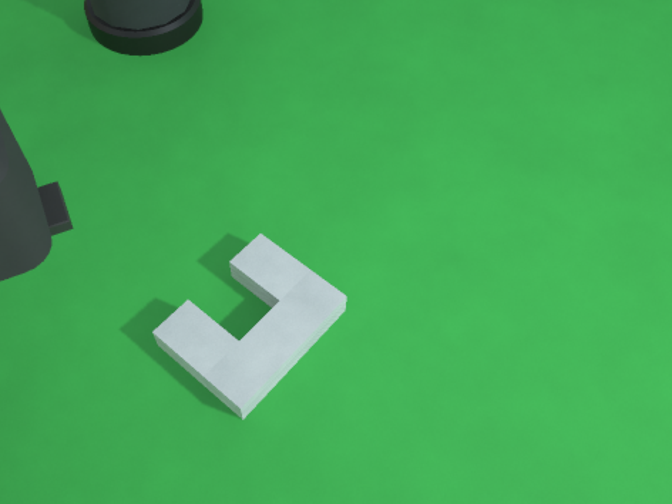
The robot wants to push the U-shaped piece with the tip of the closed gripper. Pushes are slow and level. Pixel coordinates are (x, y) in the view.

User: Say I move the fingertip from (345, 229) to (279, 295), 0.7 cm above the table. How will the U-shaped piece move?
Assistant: It slides along with almost no turn.
